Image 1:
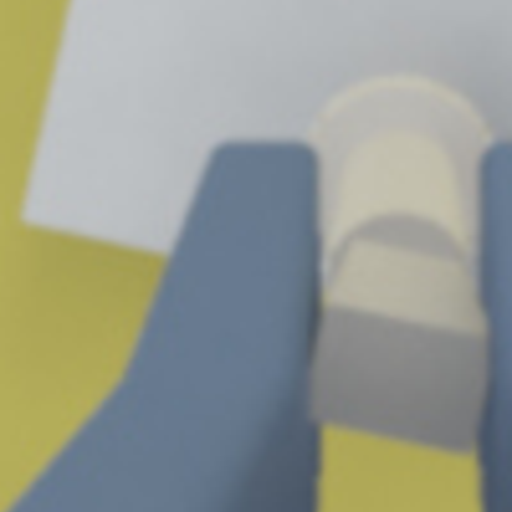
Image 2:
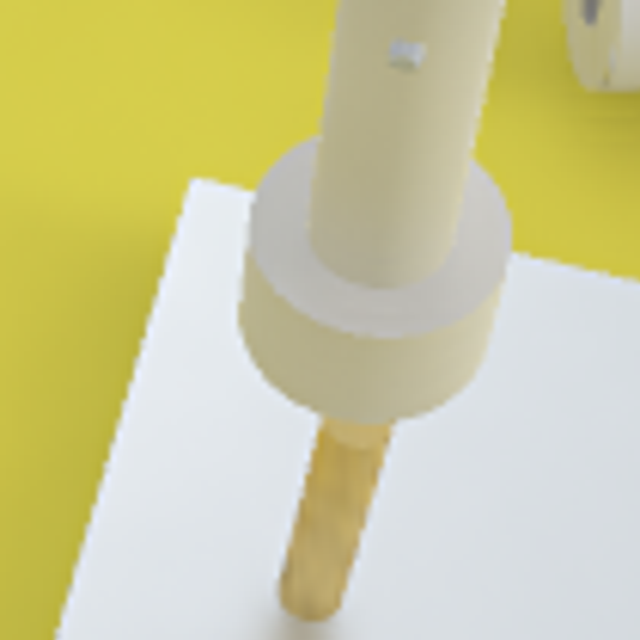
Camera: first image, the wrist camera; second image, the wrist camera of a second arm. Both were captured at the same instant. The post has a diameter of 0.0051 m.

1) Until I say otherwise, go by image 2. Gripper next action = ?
Swing the grasped attachment's tail end 3 deg right and 3 deg away from the camera, pivoting on its leading end. Move the grasped attachment 1 mm right. Then push it straight on.
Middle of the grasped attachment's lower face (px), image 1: x=399, y=171
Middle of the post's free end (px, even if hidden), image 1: x=404, y=146
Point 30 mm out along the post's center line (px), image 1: x=389, y=169
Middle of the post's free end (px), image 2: x=358, y=417
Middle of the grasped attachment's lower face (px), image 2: x=363, y=320
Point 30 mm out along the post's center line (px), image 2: x=433, y=147
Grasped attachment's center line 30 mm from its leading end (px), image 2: x=414, y=37
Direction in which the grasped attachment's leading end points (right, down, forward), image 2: [0.09, 0.53, 0.84]
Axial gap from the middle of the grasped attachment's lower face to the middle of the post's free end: 12 mm
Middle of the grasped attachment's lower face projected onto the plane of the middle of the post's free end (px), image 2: x=337, y=416
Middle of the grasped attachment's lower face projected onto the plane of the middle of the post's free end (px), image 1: x=404, y=162
